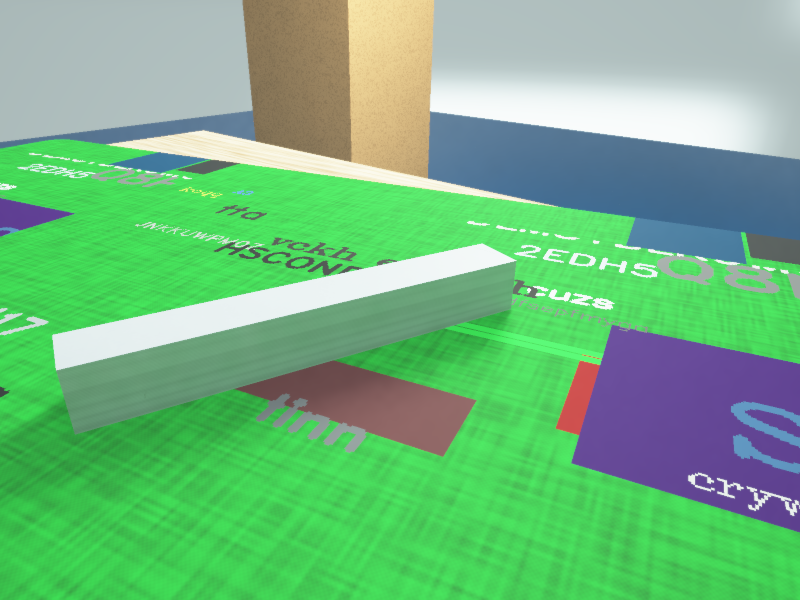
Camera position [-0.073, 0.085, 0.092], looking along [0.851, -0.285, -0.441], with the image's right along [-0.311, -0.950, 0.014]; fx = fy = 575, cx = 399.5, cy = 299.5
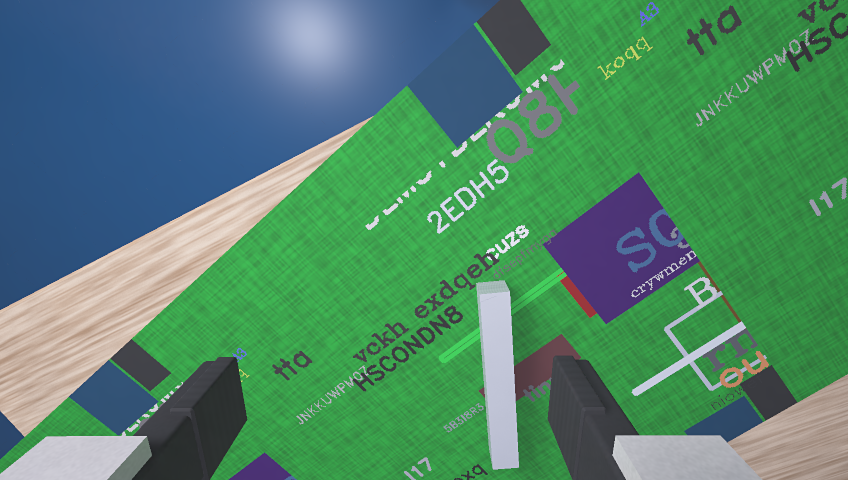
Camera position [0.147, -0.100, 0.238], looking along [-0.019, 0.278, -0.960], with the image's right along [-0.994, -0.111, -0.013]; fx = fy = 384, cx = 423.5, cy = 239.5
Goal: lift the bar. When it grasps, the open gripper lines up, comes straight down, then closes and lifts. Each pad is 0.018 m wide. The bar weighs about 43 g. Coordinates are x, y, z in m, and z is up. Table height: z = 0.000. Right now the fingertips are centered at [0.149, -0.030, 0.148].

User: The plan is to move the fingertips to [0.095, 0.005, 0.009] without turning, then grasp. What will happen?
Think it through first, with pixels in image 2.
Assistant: Open fingertips: [424, 304] and [555, 303]
Their height above the table: 0.009 m
Way in: clear.
The fingers overlap it by 0.009 m from their tips.
Width at the pads: 0.020 m
Once gripped, the pads press on it head-on.
Weight: about 43 g
Center of mass: [498, 378], 0.057 m horizontally from the middle of where it's gripped
The pads can hold that.
Answer: It's held firmly, and lifts cleanly.
